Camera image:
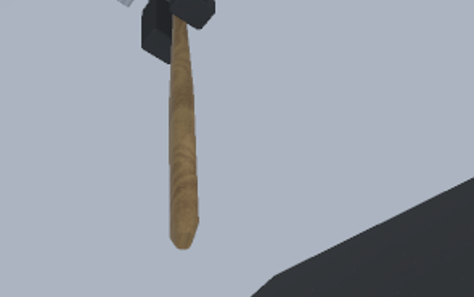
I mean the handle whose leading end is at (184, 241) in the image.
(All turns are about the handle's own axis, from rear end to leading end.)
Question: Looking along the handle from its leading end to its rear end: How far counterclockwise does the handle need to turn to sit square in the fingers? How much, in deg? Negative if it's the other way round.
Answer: -27
